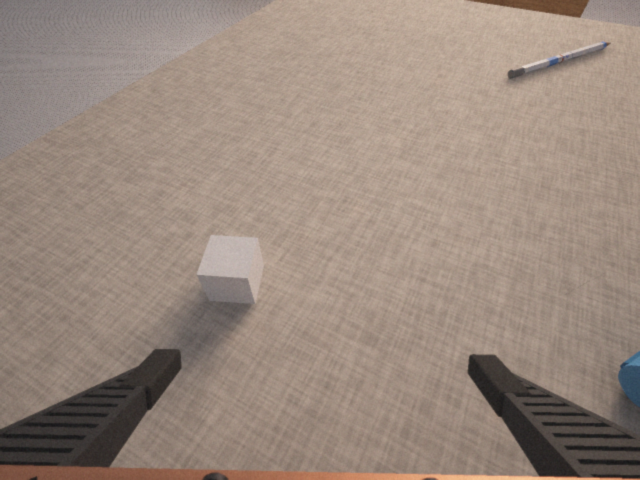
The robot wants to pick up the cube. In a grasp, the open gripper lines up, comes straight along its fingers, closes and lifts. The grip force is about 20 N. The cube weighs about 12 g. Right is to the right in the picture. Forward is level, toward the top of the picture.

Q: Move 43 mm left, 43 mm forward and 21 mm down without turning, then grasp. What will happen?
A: The fingers miss it, and close on air.

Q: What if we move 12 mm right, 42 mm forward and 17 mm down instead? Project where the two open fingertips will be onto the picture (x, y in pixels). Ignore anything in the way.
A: [245, 278] and [457, 281]

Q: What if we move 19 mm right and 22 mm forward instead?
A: [249, 299] and [505, 303]
